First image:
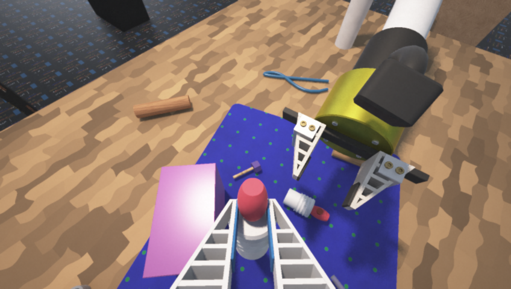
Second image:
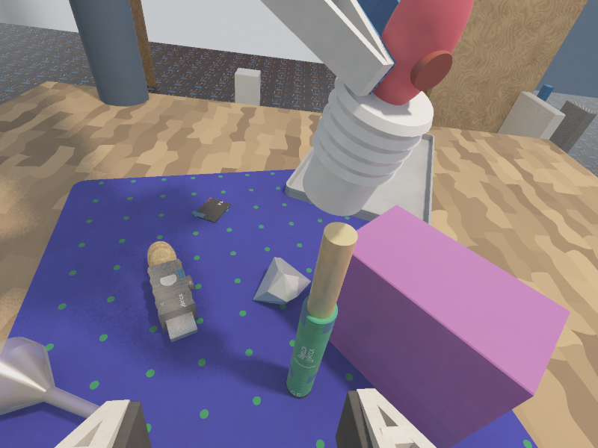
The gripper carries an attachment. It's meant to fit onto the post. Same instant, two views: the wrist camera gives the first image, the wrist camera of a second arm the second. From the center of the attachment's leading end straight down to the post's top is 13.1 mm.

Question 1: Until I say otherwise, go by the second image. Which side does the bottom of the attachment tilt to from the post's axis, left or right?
left
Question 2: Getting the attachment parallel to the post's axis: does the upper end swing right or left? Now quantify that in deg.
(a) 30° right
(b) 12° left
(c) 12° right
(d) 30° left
b
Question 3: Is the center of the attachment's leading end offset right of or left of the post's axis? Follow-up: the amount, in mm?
left, 6 mm
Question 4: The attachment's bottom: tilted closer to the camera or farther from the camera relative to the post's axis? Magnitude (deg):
farther, 10°
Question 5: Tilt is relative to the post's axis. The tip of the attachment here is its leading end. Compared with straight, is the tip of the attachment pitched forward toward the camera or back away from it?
The tip is pitched back away from the camera.
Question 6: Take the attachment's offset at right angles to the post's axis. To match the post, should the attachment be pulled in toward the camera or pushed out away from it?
Pulled in
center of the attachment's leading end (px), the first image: (252, 241)
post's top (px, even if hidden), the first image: (254, 230)
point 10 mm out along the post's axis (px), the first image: (254, 228)
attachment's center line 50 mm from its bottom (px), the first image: (252, 200)
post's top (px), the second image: (340, 233)
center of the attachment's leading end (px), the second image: (334, 189)
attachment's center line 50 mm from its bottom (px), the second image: (417, 41)
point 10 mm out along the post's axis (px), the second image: (346, 211)
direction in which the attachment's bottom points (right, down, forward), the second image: [-0.27, 0.56, 0.78]
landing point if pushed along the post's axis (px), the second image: (327, 218)
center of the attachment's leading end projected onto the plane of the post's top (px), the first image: (252, 243)
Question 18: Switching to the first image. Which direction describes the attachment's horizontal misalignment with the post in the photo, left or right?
Left
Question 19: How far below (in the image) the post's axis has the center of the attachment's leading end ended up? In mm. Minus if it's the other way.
9
